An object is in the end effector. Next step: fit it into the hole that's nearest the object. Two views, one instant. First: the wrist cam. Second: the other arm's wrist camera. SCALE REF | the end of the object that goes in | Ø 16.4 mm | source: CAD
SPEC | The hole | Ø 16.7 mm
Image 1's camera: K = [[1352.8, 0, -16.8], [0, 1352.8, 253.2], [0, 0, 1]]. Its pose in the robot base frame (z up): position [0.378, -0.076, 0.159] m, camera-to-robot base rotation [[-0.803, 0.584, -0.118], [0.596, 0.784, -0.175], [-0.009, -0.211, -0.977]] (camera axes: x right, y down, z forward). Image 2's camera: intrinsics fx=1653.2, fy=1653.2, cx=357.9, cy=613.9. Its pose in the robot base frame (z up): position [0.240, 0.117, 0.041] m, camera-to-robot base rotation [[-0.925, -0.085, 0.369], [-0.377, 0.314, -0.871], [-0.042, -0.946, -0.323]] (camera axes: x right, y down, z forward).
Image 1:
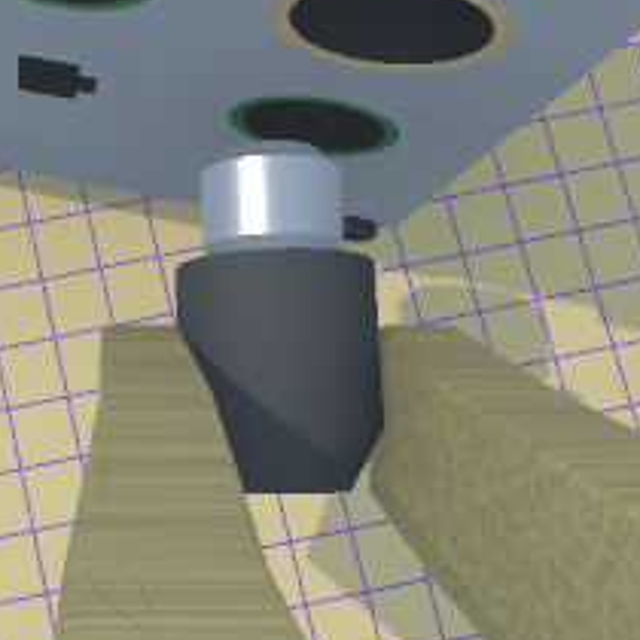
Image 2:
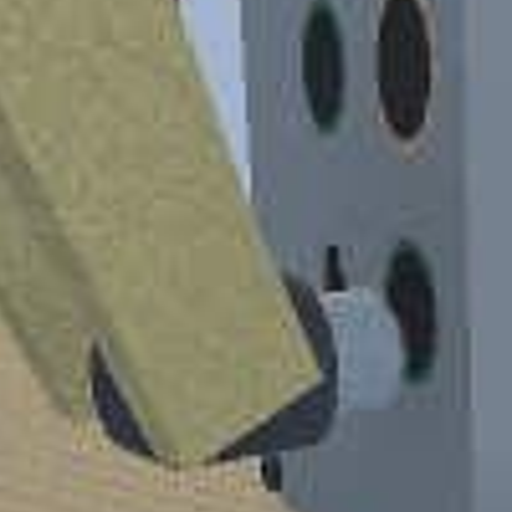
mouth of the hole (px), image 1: (312, 126)
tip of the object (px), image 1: (268, 153)
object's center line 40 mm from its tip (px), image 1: (283, 490)
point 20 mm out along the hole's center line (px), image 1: (287, 291)
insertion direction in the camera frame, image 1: [0.19, -0.96, 0.21]
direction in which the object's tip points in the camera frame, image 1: [0.00, -0.98, 0.20]
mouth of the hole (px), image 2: (410, 312)
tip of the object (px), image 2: (383, 347)
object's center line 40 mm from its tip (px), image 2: (114, 388)
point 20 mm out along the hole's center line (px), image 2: (268, 326)
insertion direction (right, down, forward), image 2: [0.94, -0.15, 0.31]
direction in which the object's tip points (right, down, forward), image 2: [0.85, -0.21, 0.48]
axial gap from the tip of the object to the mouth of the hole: 2.6 mm
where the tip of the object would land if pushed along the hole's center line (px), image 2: (401, 345)
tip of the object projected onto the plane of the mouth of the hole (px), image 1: (271, 133)
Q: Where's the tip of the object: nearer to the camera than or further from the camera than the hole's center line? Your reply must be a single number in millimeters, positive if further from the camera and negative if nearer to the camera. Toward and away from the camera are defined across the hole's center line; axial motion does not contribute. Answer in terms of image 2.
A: +4.6
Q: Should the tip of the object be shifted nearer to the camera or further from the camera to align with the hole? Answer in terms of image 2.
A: nearer
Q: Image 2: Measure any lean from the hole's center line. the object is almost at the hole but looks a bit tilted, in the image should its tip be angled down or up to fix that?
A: its tip should be angled down.
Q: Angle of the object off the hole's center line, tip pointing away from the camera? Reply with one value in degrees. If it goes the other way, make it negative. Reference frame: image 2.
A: +11
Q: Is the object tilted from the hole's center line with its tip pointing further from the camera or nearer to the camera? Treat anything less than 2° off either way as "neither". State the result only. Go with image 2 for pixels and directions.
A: further
